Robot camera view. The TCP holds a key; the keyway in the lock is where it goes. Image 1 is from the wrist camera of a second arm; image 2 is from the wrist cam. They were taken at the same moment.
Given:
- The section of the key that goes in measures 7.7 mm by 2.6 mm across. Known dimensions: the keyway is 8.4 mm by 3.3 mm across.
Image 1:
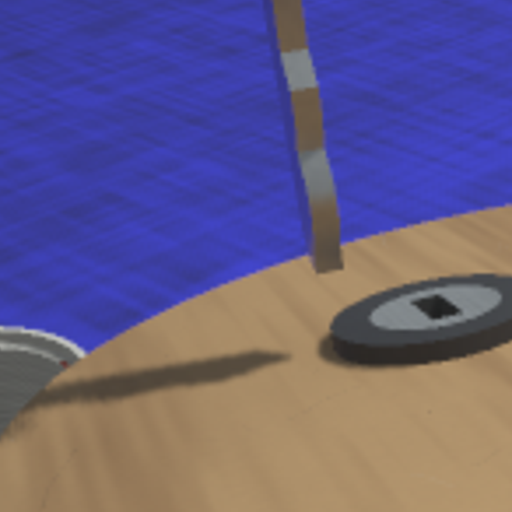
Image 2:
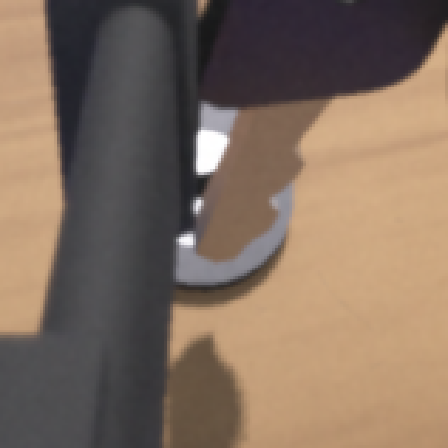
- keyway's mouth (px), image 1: (436, 307)
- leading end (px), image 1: (328, 268)
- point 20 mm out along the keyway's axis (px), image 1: (404, 121)
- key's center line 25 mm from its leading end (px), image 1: (287, 25)
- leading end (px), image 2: (222, 249)
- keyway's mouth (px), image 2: (199, 186)
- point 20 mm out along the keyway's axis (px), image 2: (222, 96)
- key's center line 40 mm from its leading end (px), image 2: (321, 33)
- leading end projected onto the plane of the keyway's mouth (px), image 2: (214, 274)
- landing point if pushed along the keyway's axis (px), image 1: (339, 329)
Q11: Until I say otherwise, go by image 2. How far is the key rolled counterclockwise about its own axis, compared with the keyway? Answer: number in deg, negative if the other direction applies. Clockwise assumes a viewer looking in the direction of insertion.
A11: -2
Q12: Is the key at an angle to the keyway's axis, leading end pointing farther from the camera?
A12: no
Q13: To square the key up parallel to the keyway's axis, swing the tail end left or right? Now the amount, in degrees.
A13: left, 4°
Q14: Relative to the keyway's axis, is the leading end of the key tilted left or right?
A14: left
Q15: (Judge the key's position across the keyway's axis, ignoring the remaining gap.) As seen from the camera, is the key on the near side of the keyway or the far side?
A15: near
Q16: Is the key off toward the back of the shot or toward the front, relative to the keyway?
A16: Toward the front
